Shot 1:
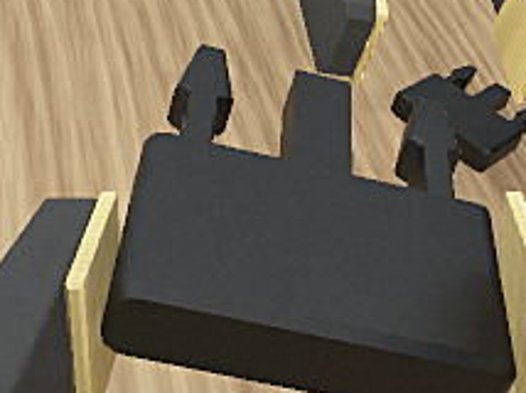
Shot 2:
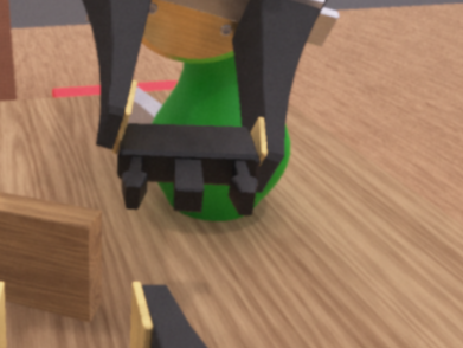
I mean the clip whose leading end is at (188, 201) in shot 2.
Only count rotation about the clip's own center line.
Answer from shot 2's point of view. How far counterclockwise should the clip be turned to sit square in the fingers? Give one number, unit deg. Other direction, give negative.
-15.5
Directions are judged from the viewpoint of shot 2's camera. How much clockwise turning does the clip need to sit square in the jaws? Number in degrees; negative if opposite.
15.5
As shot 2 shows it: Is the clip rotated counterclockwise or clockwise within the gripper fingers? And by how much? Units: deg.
15.5° counterclockwise
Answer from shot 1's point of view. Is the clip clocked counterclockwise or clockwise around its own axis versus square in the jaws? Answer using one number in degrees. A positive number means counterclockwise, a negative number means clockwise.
-15.5
